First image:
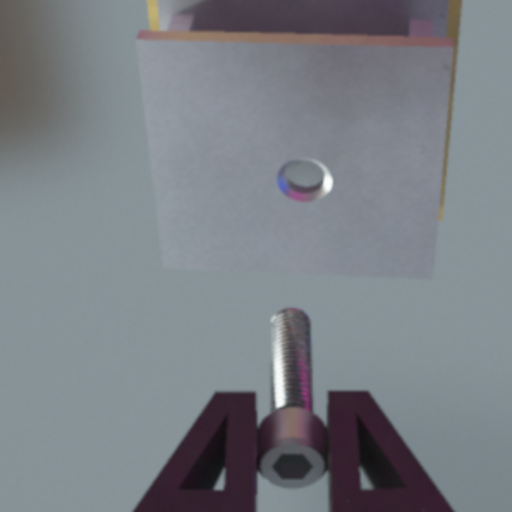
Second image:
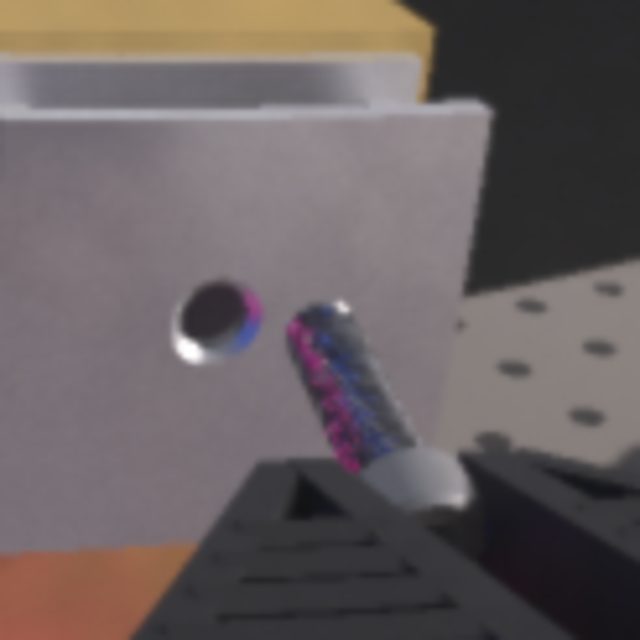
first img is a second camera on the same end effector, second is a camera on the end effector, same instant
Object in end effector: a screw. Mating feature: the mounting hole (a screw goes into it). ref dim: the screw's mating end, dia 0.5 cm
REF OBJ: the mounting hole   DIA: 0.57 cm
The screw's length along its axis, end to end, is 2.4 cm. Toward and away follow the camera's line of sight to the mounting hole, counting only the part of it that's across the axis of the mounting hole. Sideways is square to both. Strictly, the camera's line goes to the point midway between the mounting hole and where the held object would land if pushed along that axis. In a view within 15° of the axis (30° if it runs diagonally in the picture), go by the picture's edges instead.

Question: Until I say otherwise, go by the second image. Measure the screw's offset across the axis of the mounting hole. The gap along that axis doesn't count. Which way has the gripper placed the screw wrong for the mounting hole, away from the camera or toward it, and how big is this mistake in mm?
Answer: Toward the camera, 6 mm.

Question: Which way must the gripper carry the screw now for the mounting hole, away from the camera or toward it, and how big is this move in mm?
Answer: Away from the camera, 6 mm.

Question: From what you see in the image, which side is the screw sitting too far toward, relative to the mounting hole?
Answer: The right

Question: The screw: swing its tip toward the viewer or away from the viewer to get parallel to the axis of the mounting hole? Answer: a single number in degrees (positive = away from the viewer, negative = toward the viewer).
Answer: +1

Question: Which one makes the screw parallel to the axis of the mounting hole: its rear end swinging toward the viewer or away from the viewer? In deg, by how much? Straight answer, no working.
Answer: 1 degree toward
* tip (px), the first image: (291, 321)
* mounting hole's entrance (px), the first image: (304, 180)
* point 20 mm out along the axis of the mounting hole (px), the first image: (292, 278)
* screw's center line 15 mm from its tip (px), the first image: (291, 404)
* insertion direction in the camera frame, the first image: [0.09, -0.61, 0.79]
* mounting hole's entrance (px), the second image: (217, 321)
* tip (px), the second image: (319, 330)
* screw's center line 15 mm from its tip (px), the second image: (381, 457)
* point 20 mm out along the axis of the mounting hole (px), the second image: (303, 446)
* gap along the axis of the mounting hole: 19 mm
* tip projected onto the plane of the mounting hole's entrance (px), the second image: (234, 223)
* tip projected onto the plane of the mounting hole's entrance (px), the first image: (302, 228)

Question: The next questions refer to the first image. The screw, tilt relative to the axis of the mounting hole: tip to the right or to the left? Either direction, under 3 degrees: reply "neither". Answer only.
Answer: left

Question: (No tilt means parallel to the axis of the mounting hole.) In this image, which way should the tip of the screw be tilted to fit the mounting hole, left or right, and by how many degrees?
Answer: Right, 4 degrees
